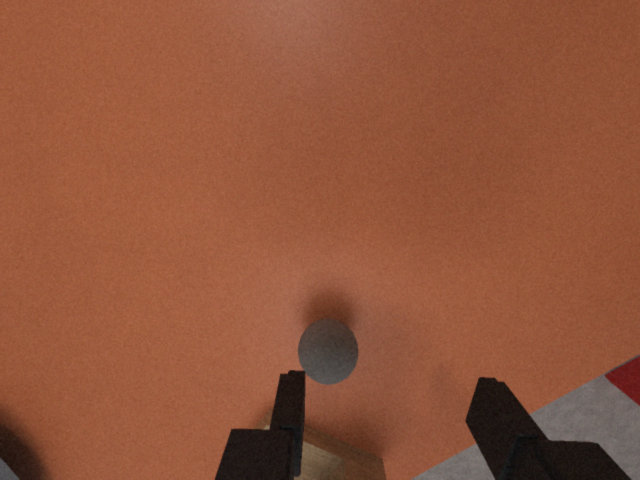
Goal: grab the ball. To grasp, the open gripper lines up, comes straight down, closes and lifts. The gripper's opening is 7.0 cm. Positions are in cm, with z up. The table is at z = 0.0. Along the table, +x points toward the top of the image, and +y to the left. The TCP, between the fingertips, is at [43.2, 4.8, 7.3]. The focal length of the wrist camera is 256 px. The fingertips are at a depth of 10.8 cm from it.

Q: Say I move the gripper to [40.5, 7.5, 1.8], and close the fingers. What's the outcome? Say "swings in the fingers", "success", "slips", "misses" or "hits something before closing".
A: success

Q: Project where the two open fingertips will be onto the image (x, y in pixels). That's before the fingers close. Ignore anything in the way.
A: [271, 348] and [377, 352]

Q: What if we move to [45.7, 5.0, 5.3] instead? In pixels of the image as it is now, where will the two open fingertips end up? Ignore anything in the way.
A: [301, 315] and [453, 320]

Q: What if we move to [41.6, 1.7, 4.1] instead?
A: [365, 363] and [490, 368]

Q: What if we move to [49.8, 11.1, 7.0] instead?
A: [121, 244] and [322, 250]
